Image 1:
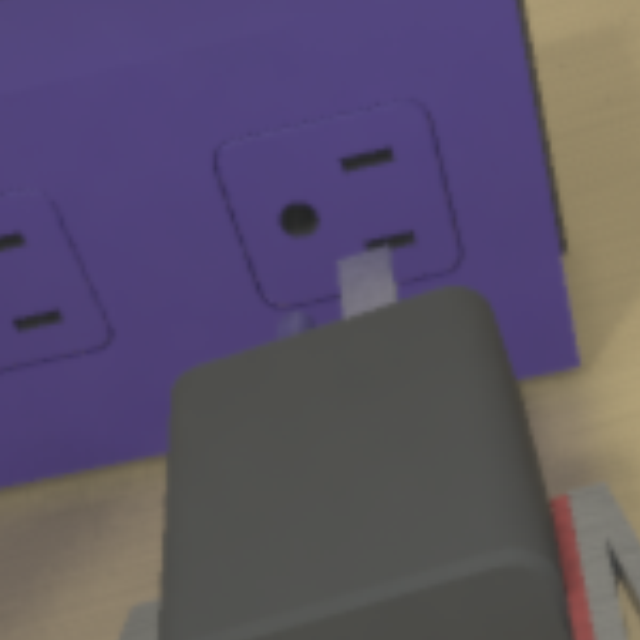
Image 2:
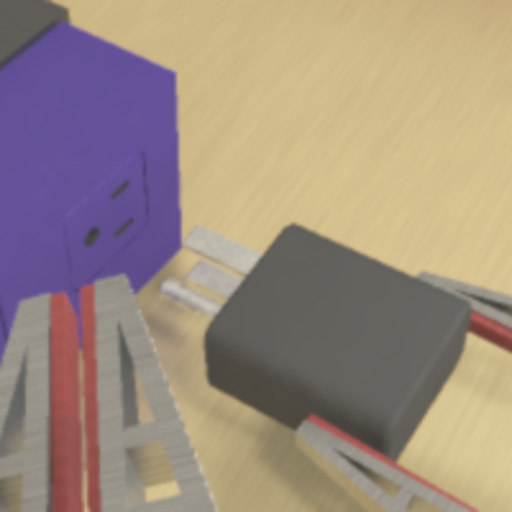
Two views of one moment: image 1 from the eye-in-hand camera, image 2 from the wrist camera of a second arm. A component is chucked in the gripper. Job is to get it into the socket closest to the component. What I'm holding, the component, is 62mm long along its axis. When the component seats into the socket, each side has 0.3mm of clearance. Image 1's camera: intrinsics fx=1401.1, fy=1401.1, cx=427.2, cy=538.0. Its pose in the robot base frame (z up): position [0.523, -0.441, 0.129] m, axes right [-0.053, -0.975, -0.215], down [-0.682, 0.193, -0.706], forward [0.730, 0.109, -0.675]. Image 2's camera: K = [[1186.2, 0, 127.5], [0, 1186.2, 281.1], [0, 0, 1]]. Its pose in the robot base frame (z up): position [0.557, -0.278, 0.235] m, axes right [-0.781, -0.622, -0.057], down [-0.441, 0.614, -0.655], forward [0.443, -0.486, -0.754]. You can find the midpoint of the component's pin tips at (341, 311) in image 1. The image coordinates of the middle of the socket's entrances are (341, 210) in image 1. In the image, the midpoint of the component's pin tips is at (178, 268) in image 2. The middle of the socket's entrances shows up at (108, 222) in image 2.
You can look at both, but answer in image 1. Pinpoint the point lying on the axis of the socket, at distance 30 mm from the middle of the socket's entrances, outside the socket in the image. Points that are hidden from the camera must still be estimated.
(343, 340)

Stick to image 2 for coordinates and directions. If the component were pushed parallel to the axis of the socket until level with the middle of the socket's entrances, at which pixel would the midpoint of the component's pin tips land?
(107, 229)

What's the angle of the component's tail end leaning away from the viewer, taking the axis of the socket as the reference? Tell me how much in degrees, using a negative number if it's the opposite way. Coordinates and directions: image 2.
2

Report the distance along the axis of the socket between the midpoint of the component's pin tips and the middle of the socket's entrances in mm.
21 mm

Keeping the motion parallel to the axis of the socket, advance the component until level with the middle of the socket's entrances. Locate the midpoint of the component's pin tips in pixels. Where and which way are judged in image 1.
(340, 223)

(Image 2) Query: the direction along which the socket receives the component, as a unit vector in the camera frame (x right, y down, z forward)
[-0.78, -0.44, 0.44]

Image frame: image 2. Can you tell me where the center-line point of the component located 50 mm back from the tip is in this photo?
(377, 365)

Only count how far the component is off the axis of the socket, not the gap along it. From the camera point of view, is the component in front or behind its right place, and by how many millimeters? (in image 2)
Behind, 1 mm

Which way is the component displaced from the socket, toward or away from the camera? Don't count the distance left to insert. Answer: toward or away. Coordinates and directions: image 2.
away

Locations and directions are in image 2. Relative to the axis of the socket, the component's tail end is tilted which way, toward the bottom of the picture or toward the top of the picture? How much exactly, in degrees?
Up, 2°

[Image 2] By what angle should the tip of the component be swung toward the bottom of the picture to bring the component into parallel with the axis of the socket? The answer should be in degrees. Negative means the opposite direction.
-2

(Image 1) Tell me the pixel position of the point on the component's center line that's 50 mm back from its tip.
(370, 595)

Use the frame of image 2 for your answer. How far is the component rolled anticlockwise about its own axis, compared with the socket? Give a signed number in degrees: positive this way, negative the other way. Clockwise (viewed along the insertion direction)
5

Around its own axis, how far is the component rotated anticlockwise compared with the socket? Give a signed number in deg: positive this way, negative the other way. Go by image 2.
5

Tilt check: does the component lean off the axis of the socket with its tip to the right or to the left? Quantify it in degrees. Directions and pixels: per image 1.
Left, 3°
